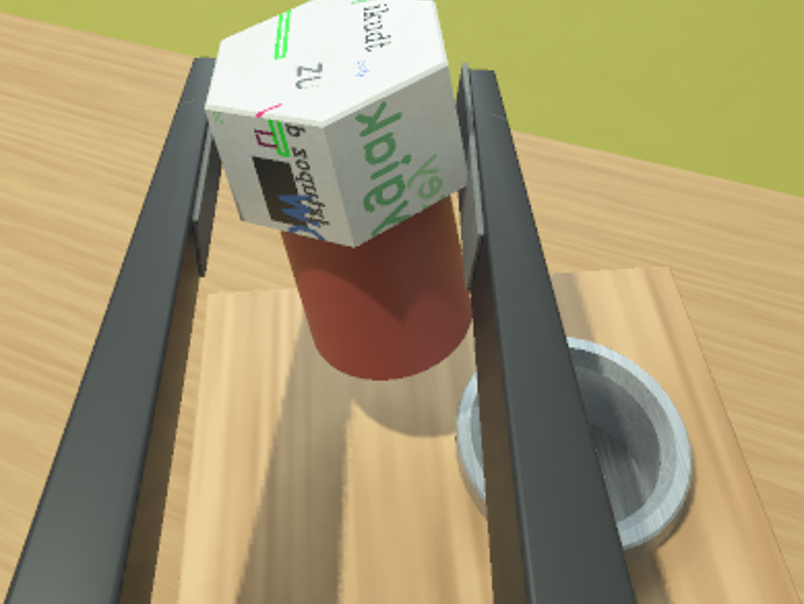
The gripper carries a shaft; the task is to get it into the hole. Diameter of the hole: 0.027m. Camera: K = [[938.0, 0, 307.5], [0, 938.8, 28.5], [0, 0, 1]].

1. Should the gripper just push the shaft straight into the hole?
Not yet. Swing the shaft's top 9.6 degrees right and 8.2 degrees closer to the camera, pivoting on its tip. Shift the shaft 29 mm right and 9 mm closer to the camera. Then push it straight in.

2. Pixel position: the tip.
(390, 315)

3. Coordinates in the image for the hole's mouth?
(571, 433)

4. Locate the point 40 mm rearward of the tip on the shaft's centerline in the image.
(338, 107)

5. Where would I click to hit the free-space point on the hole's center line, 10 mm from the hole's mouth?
(576, 396)

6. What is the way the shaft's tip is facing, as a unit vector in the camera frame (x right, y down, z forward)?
[0.22, 0.87, 0.44]

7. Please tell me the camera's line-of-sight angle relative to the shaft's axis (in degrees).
46.2 degrees

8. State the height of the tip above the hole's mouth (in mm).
13 mm

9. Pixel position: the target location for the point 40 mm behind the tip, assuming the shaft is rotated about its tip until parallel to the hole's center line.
(380, 132)

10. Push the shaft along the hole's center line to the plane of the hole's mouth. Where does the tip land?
(393, 363)
